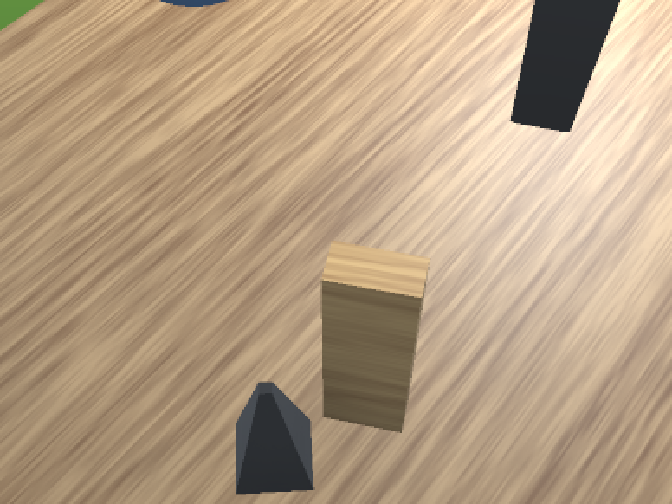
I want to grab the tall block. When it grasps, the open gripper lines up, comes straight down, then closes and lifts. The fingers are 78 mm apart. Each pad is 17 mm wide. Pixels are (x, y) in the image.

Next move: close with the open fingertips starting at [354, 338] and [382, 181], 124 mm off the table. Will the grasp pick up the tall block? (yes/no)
no
